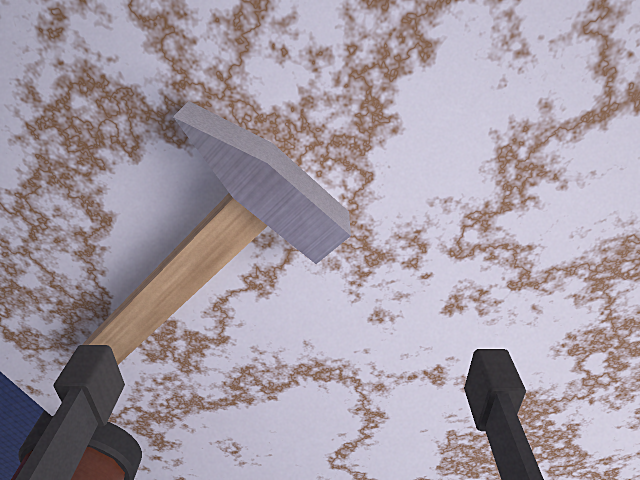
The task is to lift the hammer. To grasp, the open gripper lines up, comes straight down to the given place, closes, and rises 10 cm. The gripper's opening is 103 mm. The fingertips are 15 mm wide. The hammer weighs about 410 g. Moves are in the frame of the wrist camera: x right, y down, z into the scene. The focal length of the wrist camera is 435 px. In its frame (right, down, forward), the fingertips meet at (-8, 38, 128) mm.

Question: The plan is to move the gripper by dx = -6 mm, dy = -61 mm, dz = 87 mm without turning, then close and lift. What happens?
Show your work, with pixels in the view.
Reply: Open fingertips: (188, 192) and (396, 193)
Their height above the table: 15 mm
Way in: clear.
The fingers overlap it by 10 mm from their tips.
Width at the pads: 50 mm
Once gripped, the pads press on it about 15° from head-on.
Weight: about 410 g
Center of mass: (263, 203), 8 mm horizontally from the middle of where it's gripped
The pads can hold that.
Answer: It's held firmly, and lifts cleanly.

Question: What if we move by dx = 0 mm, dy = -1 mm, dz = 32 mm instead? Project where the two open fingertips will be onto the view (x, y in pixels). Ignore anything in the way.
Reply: (158, 337) and (438, 340)

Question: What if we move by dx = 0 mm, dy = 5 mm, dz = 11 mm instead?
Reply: (134, 370) and (456, 373)
